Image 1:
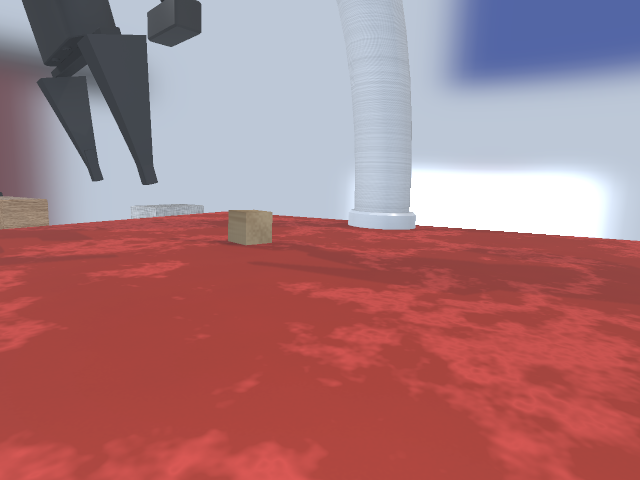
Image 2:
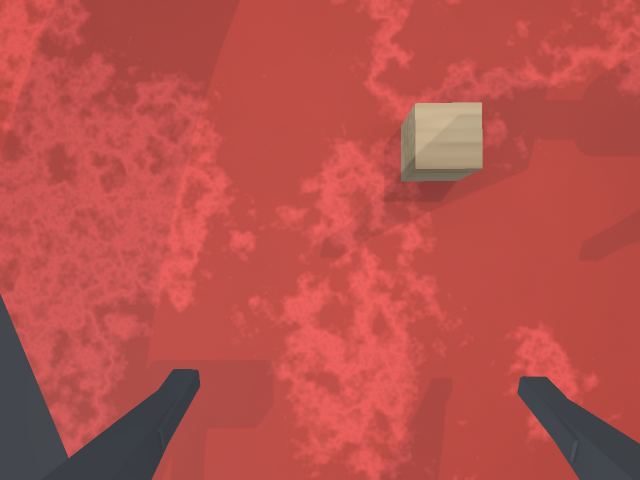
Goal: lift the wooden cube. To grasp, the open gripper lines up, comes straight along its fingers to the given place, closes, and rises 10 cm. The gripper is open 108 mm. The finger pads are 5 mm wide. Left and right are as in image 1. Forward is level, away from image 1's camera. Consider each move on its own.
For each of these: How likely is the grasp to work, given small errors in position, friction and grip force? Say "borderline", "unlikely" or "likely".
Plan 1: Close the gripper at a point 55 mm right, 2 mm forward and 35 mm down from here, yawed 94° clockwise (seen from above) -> unlikely
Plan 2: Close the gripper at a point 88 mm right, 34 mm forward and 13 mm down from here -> unlikely
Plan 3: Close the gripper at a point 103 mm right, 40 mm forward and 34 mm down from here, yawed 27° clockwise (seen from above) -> borderline
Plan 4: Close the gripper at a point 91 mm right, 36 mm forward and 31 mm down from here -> likely
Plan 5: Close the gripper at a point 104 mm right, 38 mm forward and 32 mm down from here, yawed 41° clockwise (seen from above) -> unlikely
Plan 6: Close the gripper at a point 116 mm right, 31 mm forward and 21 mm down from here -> unlikely
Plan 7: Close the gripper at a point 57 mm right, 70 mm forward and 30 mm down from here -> unlikely
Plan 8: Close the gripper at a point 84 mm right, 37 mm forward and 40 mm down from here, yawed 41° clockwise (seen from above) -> unlikely
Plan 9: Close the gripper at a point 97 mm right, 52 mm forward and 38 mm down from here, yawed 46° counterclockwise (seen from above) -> unlikely
